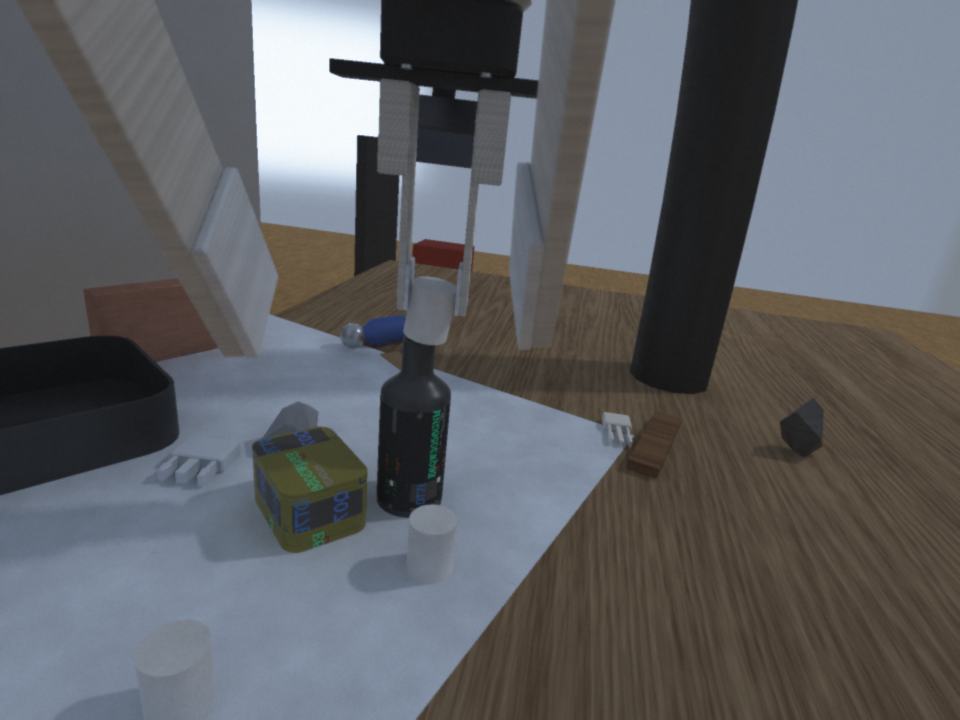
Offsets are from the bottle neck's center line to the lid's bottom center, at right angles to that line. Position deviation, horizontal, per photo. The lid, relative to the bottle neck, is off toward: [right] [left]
Right
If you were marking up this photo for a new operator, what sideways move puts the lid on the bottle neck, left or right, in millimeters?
Left, 2.8 mm
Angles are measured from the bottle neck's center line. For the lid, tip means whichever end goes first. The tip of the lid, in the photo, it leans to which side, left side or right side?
left
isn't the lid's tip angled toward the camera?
no
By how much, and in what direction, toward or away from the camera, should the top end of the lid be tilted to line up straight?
4° away from the camera
